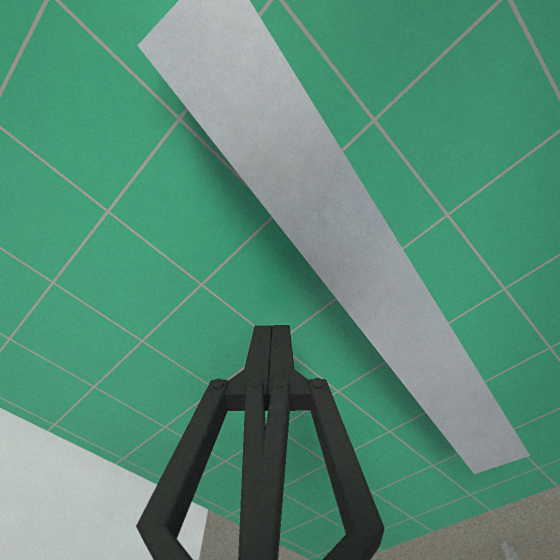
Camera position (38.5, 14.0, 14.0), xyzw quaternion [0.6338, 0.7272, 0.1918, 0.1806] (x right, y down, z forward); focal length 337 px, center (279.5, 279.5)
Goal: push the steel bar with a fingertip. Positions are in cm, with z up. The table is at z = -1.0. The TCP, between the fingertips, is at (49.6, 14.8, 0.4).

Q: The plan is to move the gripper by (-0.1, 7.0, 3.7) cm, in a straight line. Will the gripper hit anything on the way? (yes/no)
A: no

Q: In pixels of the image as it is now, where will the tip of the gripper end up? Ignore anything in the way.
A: (430, 405)

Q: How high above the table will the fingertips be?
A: 5.2 cm

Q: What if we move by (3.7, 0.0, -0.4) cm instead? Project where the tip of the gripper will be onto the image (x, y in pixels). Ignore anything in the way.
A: (265, 377)

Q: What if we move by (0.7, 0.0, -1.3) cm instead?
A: (271, 328)

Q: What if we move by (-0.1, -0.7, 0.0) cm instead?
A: (258, 329)

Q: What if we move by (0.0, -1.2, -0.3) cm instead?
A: (250, 327)
